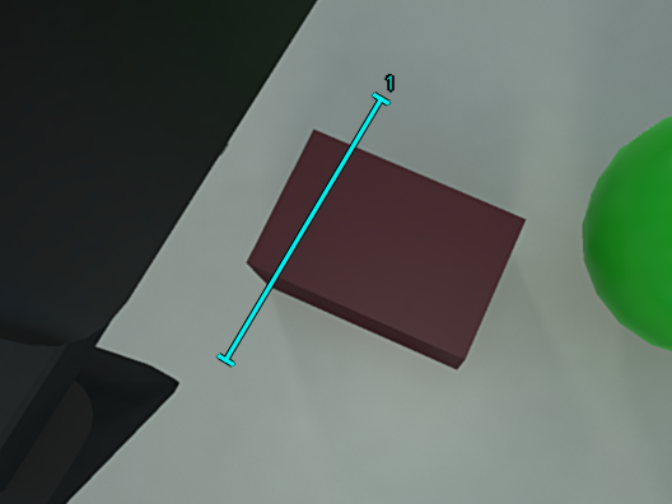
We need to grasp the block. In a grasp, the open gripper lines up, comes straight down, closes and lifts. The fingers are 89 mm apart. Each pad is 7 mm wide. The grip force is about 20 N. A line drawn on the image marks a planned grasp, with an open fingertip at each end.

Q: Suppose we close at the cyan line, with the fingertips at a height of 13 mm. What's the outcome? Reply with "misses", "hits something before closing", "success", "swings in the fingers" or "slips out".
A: success
